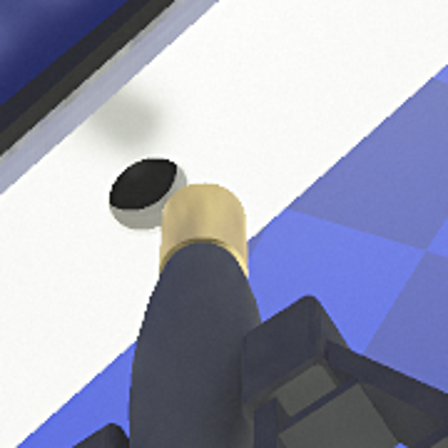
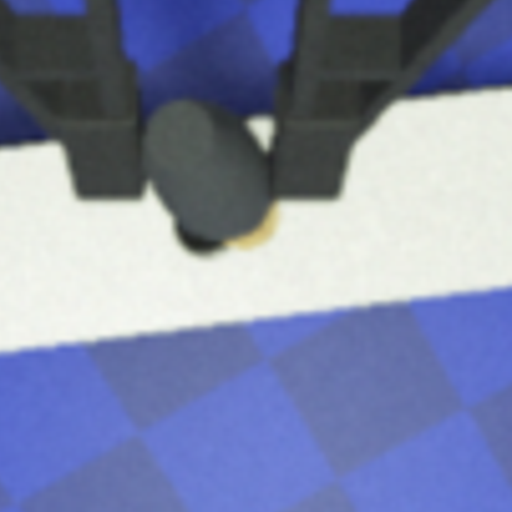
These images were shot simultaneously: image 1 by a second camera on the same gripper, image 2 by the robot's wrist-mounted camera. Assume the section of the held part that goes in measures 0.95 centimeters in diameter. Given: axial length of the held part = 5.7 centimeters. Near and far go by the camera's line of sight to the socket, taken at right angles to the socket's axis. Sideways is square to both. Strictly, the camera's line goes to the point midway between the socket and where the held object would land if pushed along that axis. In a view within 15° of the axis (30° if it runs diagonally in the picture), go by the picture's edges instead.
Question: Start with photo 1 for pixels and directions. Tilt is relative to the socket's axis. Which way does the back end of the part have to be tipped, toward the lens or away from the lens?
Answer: Away from the lens
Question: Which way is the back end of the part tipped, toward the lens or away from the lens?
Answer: Toward the lens
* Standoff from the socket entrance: 13 mm
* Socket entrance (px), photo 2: (206, 224)
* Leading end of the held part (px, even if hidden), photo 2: (247, 216)
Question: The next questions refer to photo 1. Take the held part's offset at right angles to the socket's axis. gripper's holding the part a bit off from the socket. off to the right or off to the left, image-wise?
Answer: to the right
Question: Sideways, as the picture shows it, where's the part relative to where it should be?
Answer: Too far right
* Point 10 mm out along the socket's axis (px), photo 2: (212, 233)
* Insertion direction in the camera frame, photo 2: [-0.09, -0.32, 0.94]
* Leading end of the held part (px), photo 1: (204, 218)
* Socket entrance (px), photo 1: (149, 196)
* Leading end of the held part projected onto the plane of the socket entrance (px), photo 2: (236, 206)
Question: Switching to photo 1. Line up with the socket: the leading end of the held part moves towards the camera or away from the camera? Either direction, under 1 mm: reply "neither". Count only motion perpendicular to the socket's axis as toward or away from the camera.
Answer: Away
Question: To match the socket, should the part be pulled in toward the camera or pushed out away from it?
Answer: Pushed out
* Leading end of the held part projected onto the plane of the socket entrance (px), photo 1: (168, 159)
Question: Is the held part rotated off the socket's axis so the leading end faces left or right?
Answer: Right
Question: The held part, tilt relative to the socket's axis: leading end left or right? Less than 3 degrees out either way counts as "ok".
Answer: Right
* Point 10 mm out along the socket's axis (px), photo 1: (175, 242)
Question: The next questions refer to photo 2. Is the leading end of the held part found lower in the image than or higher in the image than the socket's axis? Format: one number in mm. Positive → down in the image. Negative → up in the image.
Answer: -3
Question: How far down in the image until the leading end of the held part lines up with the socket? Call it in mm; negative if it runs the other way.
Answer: +3
